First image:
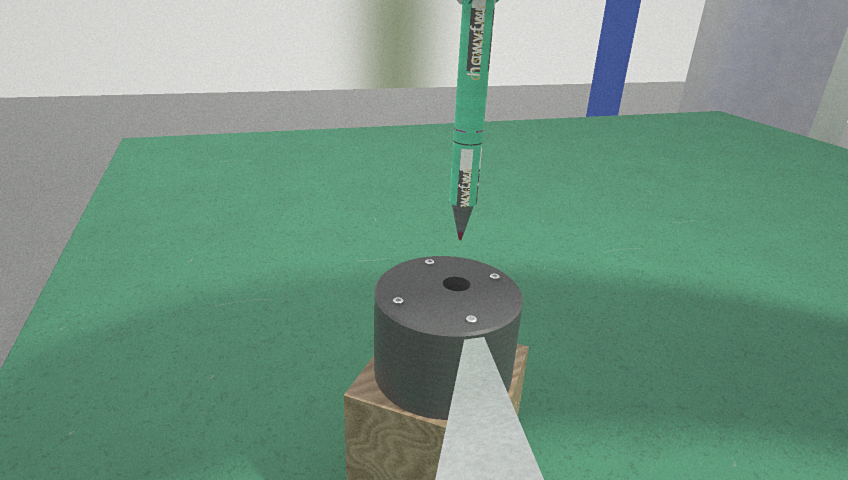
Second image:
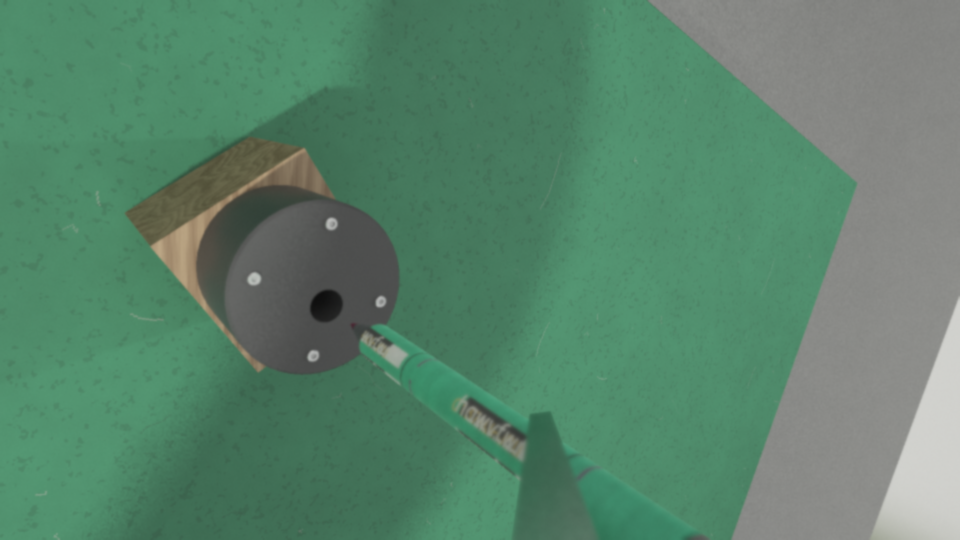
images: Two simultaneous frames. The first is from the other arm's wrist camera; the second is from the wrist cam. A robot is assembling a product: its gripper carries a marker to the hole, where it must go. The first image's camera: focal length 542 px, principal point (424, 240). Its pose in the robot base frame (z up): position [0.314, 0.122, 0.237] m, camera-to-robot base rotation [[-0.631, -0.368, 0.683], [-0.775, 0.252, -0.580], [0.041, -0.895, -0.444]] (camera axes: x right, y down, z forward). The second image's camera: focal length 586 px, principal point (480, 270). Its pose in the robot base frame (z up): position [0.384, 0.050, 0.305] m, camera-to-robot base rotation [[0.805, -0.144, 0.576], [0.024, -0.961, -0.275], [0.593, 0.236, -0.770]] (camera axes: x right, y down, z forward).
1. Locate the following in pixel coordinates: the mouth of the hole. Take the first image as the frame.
(456, 283)
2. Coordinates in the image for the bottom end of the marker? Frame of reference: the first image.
(460, 240)
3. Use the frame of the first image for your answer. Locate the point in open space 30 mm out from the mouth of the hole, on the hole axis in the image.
(461, 220)
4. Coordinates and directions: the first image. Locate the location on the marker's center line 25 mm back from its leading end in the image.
(464, 183)
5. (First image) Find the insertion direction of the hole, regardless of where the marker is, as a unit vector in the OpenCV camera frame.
[-0.04, 0.89, 0.44]
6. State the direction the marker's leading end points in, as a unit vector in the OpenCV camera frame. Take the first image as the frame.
[-0.04, 0.89, 0.44]
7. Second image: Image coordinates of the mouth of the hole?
(326, 306)
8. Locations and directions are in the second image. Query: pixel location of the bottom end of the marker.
(352, 324)
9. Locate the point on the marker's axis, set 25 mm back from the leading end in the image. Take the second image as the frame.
(388, 350)
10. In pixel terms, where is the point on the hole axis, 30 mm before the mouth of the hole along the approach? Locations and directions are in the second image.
(364, 333)
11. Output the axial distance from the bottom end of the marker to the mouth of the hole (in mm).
21
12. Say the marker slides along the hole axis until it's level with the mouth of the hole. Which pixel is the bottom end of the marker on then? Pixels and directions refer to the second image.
(326, 306)
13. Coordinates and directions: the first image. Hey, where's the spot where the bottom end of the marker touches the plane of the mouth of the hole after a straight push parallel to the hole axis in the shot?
(456, 283)
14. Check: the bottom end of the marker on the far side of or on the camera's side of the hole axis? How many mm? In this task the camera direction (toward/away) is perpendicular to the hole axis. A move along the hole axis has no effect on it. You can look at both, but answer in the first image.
0 mm
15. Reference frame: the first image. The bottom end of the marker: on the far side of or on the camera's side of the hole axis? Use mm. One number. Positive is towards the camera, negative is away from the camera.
0
